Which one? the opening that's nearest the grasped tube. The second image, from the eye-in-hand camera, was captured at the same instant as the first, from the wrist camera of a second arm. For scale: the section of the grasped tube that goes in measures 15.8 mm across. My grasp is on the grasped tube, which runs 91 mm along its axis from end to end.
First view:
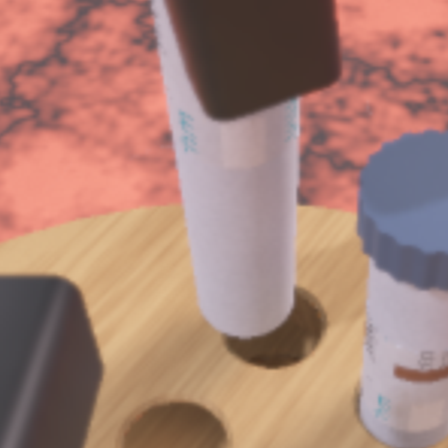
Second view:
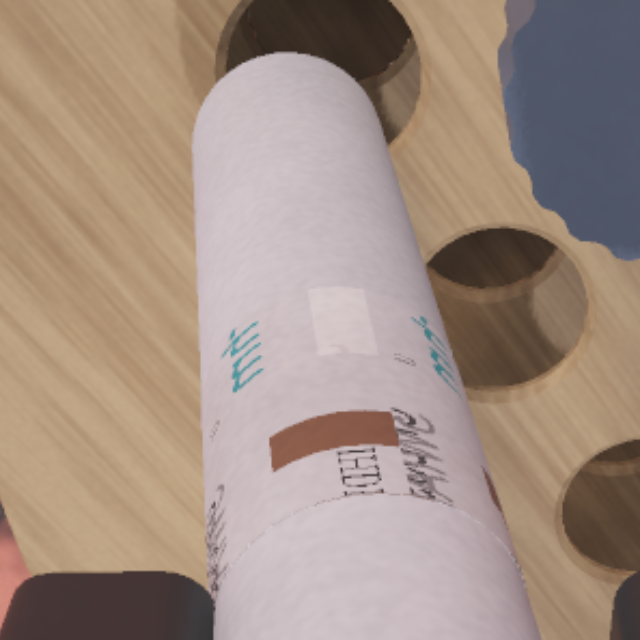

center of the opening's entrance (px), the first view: x=274, y=324
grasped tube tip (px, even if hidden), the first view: x=246, y=297
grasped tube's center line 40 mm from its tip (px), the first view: x=236, y=143
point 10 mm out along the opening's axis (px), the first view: x=271, y=290
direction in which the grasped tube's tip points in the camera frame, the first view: [-0.08, 0.47, 0.88]
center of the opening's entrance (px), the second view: x=323, y=79
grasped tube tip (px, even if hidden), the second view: x=287, y=146
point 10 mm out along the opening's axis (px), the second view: x=318, y=120
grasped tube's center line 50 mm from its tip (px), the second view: x=339, y=448
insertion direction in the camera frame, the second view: [-0.01, -0.62, 0.79]
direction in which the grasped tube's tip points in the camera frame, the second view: [-0.12, -0.61, 0.78]
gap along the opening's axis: 6.0 mm
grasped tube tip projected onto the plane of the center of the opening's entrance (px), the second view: x=291, y=121
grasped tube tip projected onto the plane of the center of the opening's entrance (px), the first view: x=248, y=317
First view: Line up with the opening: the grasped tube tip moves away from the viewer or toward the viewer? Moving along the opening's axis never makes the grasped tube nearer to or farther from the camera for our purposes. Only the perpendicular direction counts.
toward
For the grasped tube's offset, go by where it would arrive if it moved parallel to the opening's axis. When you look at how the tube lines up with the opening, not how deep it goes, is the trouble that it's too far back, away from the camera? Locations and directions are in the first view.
Yes
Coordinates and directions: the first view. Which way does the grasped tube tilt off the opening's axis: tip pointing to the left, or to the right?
left
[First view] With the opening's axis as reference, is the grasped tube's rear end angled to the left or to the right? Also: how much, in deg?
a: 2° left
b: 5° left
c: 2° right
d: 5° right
c
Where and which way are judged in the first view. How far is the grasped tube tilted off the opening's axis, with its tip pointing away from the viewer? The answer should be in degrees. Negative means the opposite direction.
6
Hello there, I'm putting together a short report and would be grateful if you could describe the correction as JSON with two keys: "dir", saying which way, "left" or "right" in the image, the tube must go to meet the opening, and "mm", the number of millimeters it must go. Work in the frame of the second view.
{"dir": "right", "mm": 2.2}
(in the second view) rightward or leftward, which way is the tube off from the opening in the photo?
leftward
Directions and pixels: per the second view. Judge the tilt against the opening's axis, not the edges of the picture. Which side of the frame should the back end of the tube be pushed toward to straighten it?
Left
